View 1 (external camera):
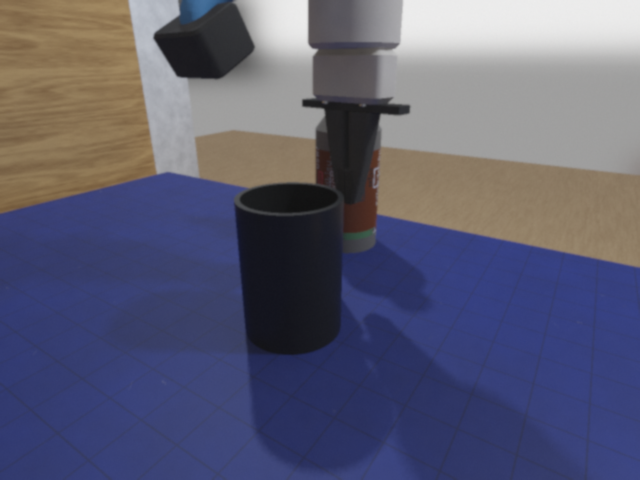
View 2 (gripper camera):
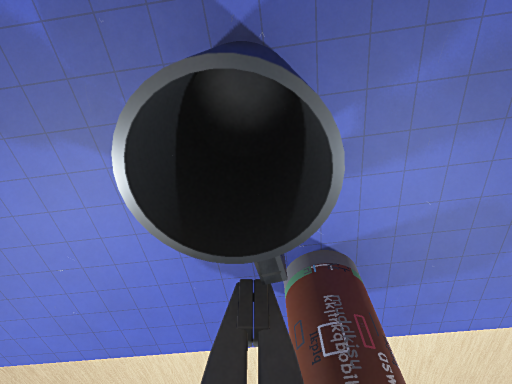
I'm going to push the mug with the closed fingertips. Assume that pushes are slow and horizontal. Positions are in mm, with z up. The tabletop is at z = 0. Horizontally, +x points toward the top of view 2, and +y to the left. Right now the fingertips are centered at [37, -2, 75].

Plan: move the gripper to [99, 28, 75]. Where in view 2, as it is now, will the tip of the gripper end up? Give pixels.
[177, 183]

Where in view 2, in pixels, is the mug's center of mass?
[243, 139]

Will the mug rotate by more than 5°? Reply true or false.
true

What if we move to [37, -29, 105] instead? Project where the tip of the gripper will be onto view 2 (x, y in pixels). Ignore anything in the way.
[315, 344]

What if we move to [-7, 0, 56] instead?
[250, 311]
